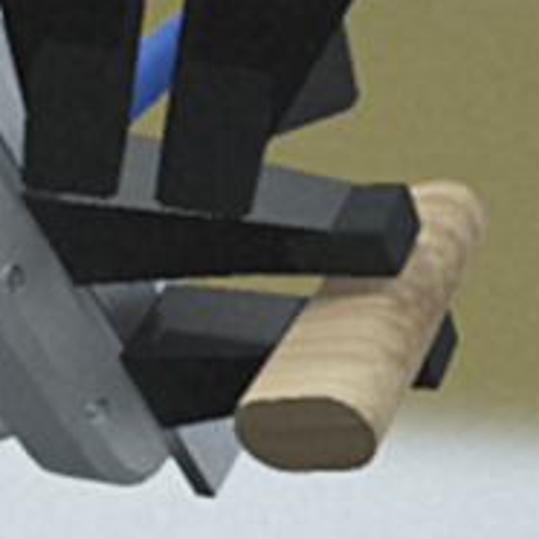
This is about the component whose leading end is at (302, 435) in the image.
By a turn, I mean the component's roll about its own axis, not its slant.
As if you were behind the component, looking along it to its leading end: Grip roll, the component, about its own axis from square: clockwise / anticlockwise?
clockwise
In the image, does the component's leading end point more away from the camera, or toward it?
toward
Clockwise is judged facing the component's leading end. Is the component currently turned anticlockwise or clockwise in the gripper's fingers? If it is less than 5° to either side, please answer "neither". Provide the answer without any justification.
anticlockwise
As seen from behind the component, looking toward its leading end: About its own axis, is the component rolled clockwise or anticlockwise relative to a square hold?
clockwise
